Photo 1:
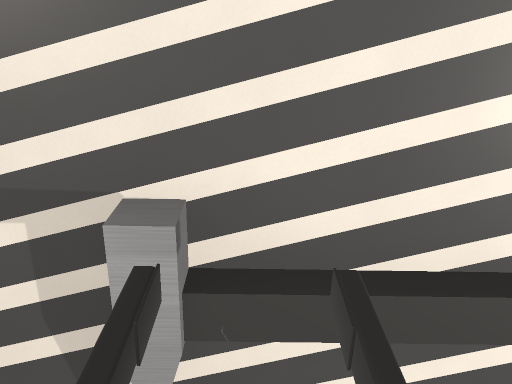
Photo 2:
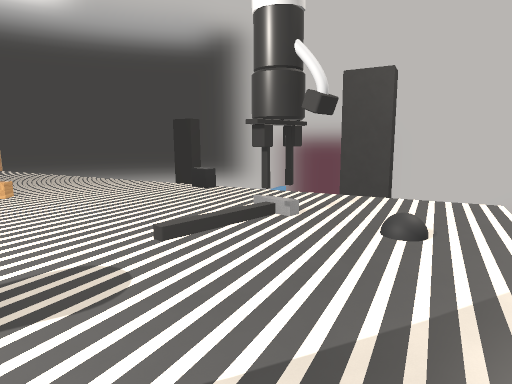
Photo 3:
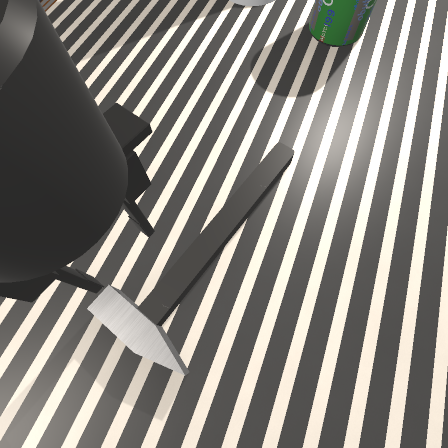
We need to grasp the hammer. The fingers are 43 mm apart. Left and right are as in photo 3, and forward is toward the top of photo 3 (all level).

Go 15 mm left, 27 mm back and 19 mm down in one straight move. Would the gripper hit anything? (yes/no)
no
